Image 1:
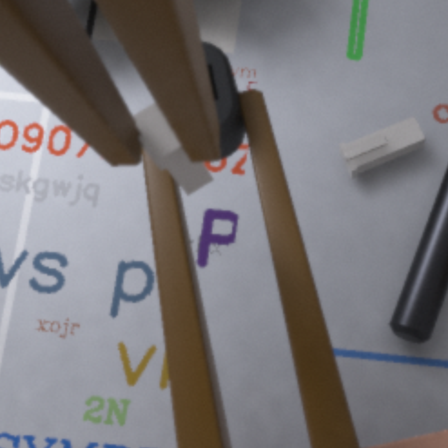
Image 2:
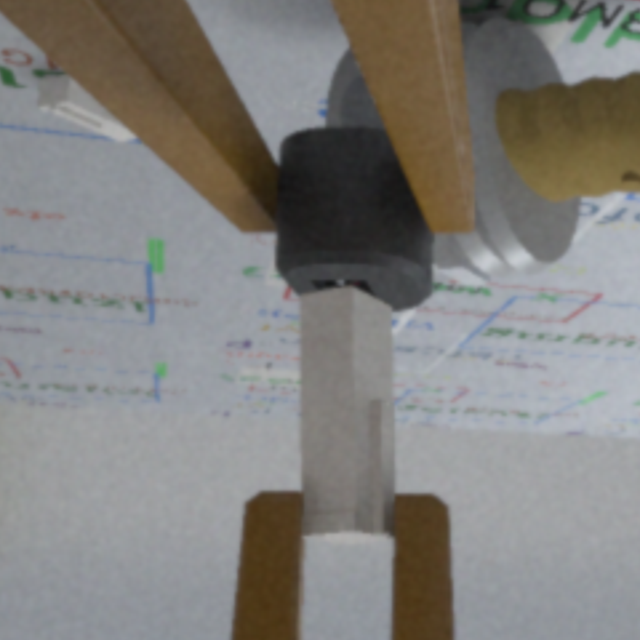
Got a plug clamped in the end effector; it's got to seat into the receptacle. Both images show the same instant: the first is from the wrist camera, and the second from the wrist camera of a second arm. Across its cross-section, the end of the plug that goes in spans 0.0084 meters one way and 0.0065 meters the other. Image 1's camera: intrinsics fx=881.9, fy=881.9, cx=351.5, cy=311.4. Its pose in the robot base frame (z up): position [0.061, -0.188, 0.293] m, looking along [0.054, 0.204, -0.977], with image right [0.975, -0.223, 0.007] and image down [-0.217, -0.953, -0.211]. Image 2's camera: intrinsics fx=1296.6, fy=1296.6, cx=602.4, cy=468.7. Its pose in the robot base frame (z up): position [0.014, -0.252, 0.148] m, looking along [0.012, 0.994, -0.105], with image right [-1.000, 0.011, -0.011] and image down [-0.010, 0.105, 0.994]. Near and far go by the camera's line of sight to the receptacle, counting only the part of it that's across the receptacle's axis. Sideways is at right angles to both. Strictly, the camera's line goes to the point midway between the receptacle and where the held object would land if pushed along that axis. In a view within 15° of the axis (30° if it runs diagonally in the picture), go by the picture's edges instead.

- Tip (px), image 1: (191, 172)
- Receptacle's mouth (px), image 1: (199, 84)
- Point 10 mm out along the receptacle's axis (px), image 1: (192, 65)
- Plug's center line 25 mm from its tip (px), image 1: (162, 130)
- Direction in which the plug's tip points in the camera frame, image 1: [0.04, 0.15, 0.99]
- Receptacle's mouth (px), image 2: (345, 291)
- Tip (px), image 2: (346, 298)
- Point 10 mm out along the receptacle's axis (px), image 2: (342, 367)
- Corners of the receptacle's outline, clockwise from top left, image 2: (309, 280), (366, 280), (378, 300), (325, 300)
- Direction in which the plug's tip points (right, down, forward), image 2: [-0.04, -0.99, 0.16]
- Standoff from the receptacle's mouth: 8 mm
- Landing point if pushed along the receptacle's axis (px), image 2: (348, 231)
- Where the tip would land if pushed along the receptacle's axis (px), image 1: (197, 183)
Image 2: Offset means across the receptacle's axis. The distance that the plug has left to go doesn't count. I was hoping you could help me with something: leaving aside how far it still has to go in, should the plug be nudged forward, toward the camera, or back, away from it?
back
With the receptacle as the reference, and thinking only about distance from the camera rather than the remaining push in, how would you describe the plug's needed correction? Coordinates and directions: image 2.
Further from the camera
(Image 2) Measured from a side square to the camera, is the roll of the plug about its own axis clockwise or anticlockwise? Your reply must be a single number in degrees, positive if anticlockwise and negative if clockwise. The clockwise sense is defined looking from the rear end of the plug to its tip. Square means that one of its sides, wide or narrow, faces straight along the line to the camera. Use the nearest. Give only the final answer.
31
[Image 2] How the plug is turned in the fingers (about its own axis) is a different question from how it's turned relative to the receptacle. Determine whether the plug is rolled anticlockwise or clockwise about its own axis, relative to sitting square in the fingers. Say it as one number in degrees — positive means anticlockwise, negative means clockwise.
29
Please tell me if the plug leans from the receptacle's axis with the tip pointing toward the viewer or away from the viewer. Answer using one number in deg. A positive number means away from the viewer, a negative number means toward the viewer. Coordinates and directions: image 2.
1
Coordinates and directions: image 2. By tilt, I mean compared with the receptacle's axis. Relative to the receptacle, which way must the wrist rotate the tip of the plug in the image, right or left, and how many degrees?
Right, 2 degrees
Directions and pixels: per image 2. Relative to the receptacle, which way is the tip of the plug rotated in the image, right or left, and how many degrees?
Left, 2 degrees
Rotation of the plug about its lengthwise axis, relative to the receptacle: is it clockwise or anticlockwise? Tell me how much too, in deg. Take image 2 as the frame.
Anticlockwise, 20°
